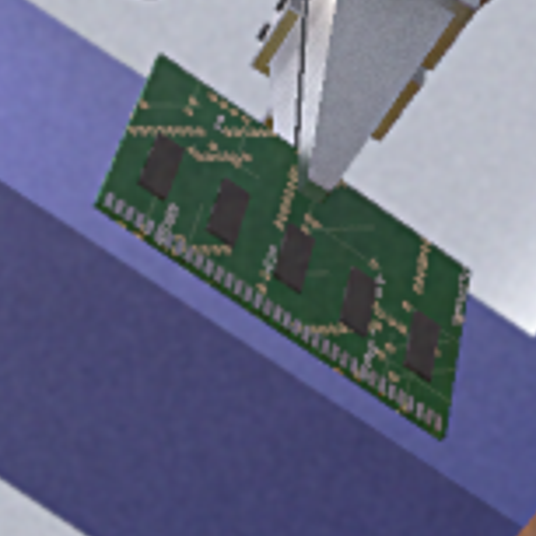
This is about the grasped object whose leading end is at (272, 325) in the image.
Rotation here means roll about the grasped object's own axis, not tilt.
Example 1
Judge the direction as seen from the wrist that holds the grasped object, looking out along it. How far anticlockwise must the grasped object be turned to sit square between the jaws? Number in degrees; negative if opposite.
-7

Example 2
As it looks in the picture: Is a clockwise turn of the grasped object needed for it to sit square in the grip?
No

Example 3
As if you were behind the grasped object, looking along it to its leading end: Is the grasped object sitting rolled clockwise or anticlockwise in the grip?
Anticlockwise
